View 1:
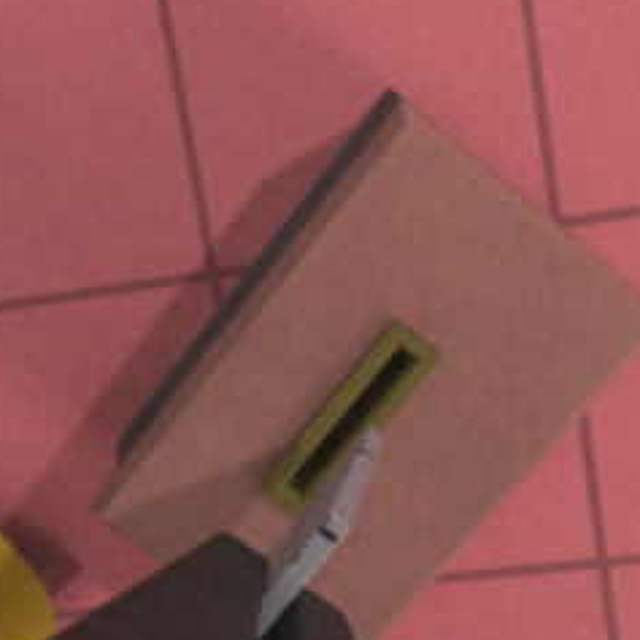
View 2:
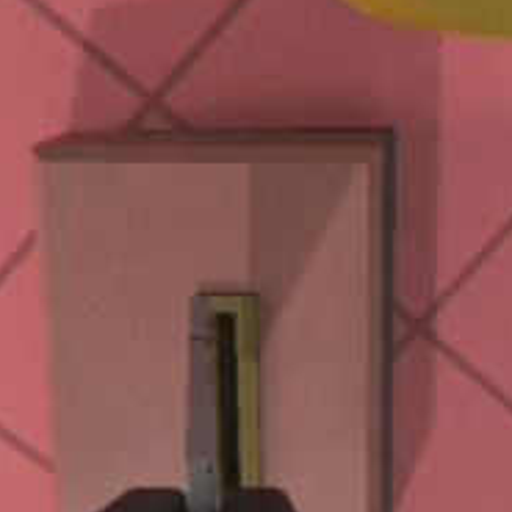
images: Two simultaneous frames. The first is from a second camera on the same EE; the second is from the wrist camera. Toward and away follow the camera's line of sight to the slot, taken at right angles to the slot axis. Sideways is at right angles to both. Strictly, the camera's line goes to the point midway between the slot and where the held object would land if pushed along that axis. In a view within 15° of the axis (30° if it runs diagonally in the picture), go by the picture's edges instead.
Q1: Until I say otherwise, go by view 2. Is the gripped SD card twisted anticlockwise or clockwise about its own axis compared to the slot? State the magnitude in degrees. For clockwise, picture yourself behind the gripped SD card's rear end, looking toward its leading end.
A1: 0.0 degrees
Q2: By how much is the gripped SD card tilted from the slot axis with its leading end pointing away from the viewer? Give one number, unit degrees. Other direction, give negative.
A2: -1.4
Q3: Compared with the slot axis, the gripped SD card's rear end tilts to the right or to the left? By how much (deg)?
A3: right, 11.7 degrees
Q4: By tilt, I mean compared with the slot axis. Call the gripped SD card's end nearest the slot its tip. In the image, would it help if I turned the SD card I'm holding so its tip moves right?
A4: Yes
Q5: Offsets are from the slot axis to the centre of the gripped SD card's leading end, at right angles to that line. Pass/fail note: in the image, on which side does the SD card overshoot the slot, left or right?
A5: Left
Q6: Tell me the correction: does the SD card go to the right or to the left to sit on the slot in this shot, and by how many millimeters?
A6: To the right, 3 millimeters
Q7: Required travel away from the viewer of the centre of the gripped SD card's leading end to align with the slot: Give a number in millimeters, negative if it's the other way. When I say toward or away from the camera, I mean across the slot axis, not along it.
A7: 6
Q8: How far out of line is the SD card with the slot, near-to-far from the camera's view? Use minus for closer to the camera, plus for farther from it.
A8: -6 mm
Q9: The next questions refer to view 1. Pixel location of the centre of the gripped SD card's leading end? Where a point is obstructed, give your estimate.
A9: (314, 508)
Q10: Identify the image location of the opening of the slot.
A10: (347, 425)
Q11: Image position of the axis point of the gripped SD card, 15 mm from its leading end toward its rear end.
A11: (289, 554)
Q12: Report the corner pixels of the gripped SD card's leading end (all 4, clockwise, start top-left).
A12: (370, 425), (384, 436), (259, 590), (246, 578)
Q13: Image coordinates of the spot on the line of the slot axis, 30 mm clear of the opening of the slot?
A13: (333, 551)
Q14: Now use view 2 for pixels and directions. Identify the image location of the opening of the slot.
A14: (227, 406)
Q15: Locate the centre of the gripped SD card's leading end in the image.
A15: (204, 392)
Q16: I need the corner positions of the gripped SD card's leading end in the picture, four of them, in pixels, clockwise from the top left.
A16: (190, 296), (209, 295), (217, 482), (199, 484)
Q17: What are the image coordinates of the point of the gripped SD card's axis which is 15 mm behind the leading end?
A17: (204, 468)
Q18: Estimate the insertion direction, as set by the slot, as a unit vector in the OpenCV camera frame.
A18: [0.02, -0.19, 0.98]
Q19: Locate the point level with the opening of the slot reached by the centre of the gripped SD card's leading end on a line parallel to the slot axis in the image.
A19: (220, 356)
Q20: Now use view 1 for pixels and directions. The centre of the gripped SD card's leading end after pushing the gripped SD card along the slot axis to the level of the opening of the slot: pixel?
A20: (321, 466)
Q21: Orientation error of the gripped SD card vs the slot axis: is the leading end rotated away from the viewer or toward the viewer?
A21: away
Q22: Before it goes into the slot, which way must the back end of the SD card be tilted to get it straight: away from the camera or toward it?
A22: The back end must be tilted 10.1° away from the camera.
